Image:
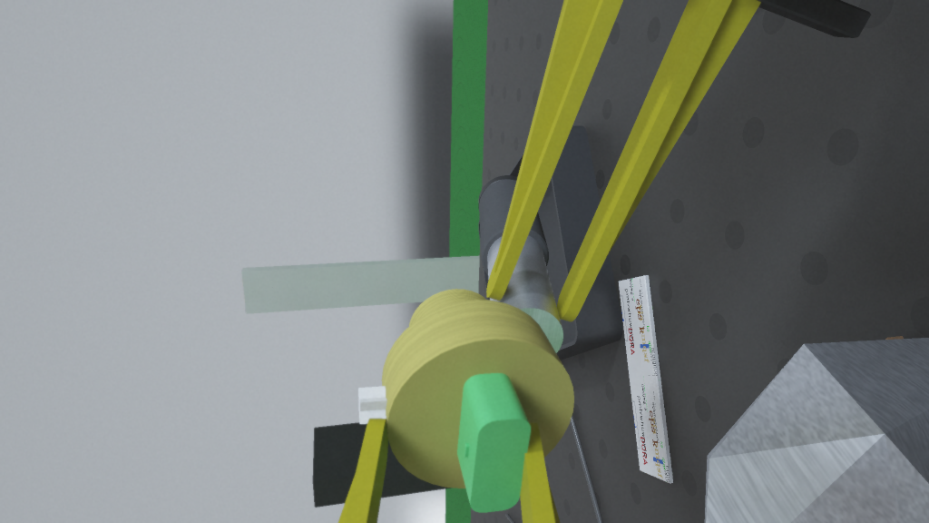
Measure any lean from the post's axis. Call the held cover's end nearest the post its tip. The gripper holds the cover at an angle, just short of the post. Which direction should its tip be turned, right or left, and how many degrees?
Right, 12 degrees
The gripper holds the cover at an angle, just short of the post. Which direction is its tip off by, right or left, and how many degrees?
Left, 12 degrees
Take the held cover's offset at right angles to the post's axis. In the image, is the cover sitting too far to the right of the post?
No
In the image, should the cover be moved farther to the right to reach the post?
Yes
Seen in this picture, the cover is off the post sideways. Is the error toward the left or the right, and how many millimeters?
Toward the left, 20.1 mm
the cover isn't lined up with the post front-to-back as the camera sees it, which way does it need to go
back, away from the camera
